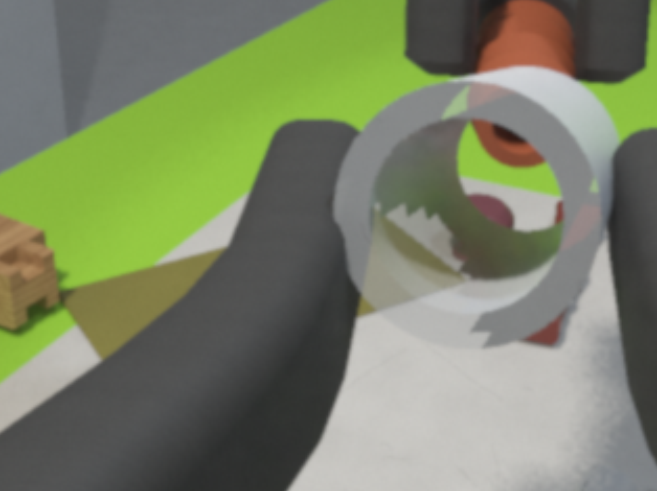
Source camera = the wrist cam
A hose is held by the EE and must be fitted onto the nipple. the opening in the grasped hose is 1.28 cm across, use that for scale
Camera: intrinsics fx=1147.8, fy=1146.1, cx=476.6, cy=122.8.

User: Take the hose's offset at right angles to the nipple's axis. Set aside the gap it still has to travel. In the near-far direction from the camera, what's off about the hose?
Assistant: It's too near the camera.
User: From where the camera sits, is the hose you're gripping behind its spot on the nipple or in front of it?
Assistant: In front
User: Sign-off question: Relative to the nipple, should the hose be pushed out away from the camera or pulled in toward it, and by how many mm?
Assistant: Out away from the camera, 3 mm
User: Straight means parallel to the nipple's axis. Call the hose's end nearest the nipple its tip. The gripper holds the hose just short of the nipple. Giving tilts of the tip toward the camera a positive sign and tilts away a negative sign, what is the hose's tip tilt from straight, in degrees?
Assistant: -18°
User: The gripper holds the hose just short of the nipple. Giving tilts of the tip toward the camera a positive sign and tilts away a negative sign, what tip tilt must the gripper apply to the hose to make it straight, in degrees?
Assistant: +18°
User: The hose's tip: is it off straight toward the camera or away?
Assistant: Away, by 18°.
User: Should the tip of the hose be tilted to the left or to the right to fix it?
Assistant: The tip should be tilted to the left.
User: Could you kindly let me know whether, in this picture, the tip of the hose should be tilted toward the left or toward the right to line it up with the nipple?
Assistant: The tip should be tilted toward the left.
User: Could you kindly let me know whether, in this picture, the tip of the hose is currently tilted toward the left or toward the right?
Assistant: The tip is tilted toward the right.
